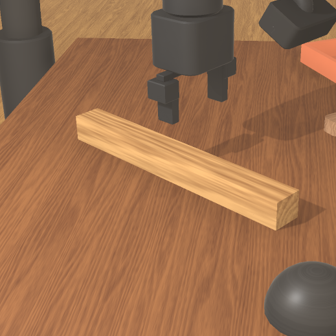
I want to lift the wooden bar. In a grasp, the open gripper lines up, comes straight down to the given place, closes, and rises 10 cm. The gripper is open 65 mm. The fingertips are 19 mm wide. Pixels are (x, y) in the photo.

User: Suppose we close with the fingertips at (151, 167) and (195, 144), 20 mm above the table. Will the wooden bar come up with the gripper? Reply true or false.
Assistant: true
